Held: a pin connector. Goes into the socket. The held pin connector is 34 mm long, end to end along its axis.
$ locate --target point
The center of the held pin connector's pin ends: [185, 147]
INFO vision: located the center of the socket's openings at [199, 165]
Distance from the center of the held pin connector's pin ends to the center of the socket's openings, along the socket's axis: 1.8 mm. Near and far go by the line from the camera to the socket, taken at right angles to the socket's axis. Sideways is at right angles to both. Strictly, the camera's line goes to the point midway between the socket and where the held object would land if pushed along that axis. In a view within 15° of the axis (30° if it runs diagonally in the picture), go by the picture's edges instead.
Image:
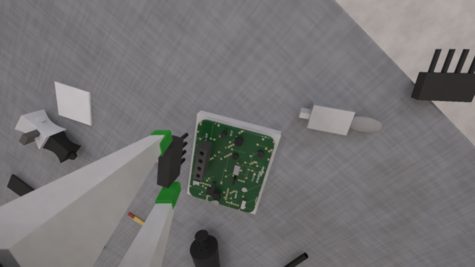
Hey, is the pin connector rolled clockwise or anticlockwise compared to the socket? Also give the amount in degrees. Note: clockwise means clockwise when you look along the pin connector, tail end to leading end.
0 degrees

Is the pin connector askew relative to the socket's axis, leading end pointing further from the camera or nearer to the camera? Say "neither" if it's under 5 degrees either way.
neither

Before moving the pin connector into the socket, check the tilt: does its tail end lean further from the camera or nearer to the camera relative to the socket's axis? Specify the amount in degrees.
nearer, 1 degree

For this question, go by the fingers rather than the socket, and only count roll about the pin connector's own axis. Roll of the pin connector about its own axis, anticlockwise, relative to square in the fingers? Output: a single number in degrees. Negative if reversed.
-13

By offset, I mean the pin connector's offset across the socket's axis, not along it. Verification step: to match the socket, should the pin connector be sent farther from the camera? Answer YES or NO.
YES

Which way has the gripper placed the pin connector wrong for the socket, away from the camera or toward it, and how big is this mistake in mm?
Toward the camera, 8 mm.
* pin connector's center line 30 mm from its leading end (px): [166, 164]
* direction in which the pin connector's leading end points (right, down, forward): [0.21, -0.35, 0.91]
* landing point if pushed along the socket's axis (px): [186, 146]
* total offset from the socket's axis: 21 mm
